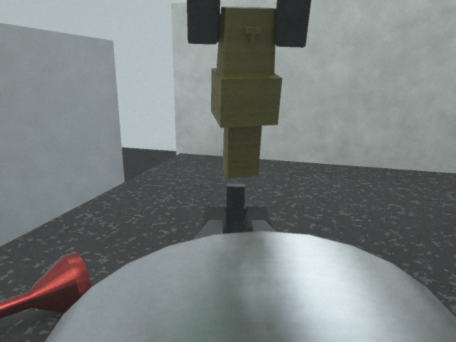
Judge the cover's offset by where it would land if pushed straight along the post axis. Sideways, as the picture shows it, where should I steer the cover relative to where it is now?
Further left
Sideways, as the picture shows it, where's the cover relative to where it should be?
Too far right
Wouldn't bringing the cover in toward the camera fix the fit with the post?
No
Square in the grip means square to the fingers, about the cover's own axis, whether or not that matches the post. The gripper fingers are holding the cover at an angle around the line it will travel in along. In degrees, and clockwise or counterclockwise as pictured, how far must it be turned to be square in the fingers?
15 degrees, clockwise
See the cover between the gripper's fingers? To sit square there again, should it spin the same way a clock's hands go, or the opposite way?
It should spin the same way as a clock's hands, by 15°.
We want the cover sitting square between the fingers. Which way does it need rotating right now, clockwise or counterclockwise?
It needs rotating clockwise, by 15°.
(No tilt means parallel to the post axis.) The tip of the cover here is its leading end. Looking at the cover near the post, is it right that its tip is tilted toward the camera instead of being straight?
No
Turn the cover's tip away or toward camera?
toward
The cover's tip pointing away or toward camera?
away
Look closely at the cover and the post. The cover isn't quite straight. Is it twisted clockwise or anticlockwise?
anticlockwise
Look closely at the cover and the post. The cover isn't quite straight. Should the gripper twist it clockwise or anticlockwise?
clockwise
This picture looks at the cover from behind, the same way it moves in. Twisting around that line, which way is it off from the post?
Counterclockwise.
